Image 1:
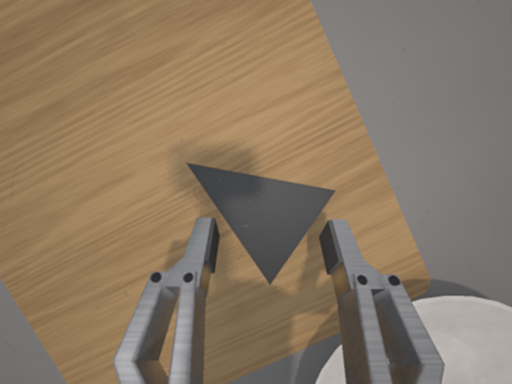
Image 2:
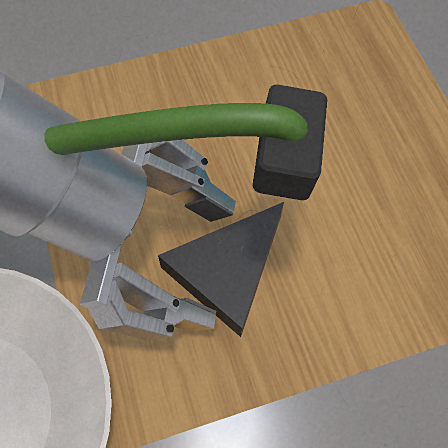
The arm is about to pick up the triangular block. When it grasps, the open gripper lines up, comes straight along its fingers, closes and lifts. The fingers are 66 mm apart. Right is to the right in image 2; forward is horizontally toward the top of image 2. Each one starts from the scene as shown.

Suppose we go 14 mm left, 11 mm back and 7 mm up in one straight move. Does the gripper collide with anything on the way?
No

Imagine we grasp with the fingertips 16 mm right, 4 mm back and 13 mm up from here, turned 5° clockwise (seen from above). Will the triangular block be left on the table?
Yes.
